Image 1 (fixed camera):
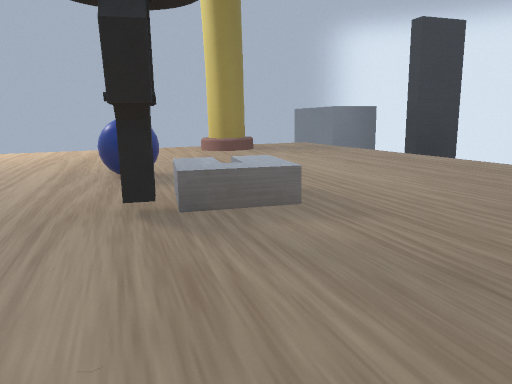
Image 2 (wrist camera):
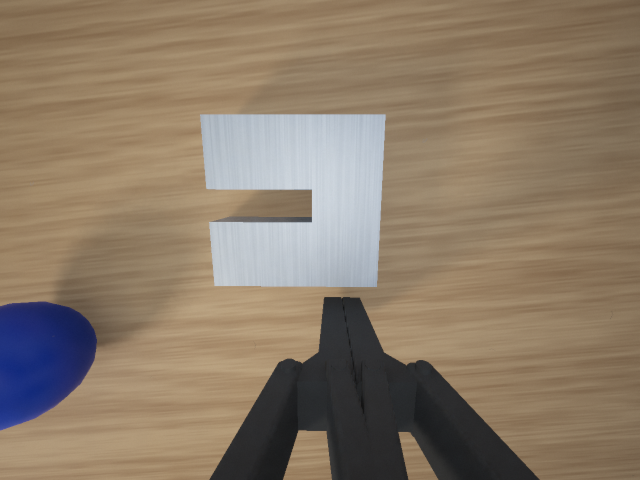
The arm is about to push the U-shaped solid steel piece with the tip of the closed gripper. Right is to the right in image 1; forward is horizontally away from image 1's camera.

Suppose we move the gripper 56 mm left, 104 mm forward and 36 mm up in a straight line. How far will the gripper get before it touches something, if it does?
All the way
